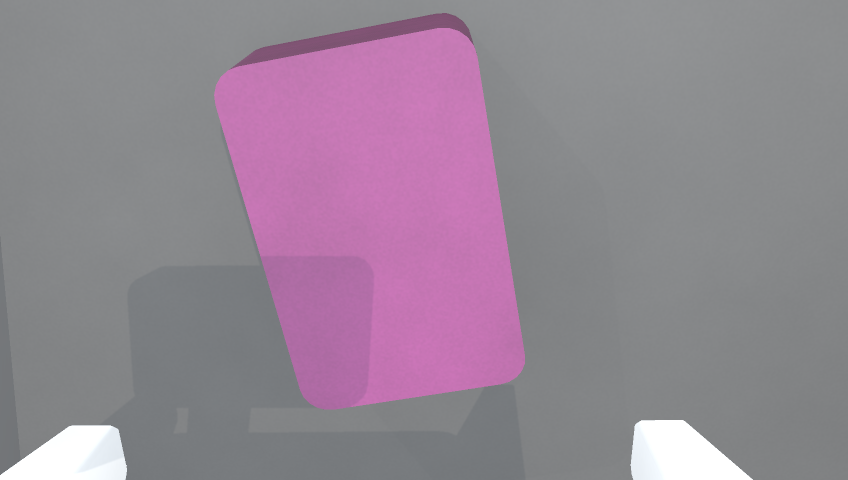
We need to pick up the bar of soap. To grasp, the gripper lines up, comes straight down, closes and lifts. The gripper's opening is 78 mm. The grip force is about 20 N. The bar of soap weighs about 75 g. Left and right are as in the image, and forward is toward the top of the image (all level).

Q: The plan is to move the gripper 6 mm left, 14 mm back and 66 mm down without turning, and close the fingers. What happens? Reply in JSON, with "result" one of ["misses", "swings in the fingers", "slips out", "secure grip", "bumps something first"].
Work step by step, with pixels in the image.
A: Open fingertips: [209, 322] and [534, 318]
Their height above the table: 8 mm
Way in: clear.
The fingers overlap it by 15 mm from their tips.
Width at the pads: 51 mm
Once gripped, the pads press on it head-on.
Weight: about 75 g
Center of mass: [383, 218], 28 mm horizontally from the middle of where it's gripped
The pads can hold that.
Answer: {"result": "secure grip"}

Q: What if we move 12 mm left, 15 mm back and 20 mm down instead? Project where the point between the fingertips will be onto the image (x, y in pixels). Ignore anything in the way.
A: [320, 445]

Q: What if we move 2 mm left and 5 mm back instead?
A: [365, 471]

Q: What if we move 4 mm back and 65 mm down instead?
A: [396, 281]
